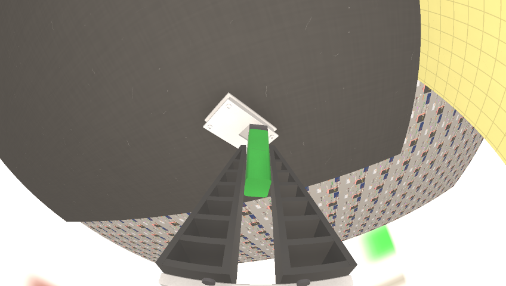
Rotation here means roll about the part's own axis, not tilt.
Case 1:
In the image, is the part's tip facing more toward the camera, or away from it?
Away
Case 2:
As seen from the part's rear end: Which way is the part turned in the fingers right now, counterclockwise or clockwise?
Clockwise
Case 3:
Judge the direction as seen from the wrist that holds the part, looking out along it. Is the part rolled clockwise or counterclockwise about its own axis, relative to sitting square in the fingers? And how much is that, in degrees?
Clockwise, 7°
